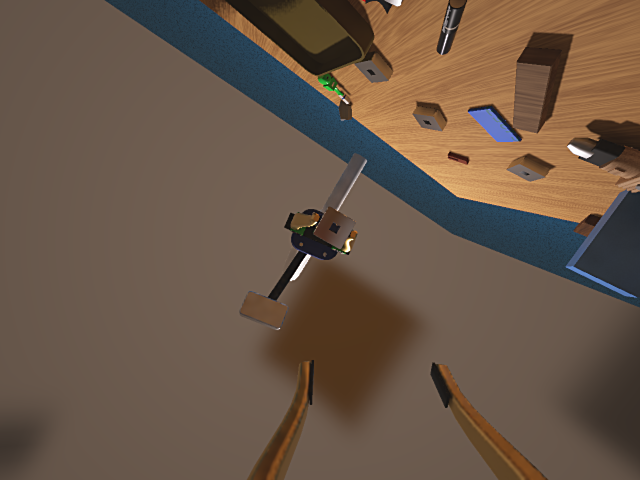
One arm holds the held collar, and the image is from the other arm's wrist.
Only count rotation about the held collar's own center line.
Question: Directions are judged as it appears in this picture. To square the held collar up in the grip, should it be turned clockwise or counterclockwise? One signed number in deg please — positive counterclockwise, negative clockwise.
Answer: 6
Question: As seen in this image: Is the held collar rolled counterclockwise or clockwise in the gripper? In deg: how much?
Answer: 6 deg clockwise
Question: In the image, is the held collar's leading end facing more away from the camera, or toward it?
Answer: Toward
